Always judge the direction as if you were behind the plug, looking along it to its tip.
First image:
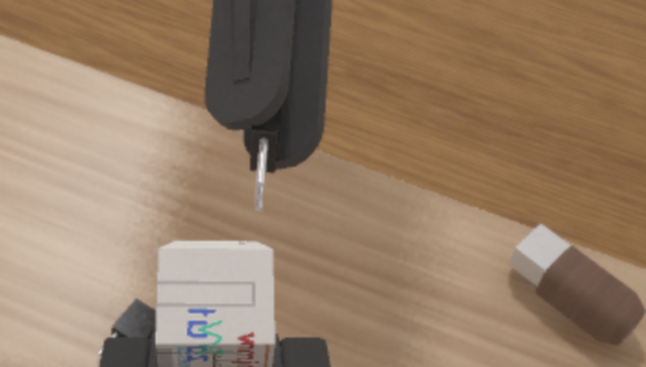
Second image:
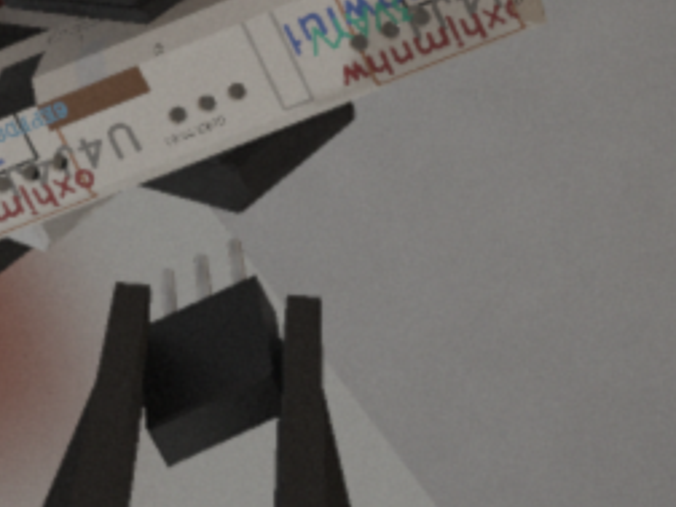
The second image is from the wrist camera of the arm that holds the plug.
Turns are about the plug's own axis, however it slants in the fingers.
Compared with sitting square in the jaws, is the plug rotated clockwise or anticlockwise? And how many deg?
28.3° anticlockwise
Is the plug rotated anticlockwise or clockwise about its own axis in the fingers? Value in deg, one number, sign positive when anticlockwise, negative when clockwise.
+28.3
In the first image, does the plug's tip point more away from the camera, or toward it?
toward
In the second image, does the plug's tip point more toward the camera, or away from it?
away
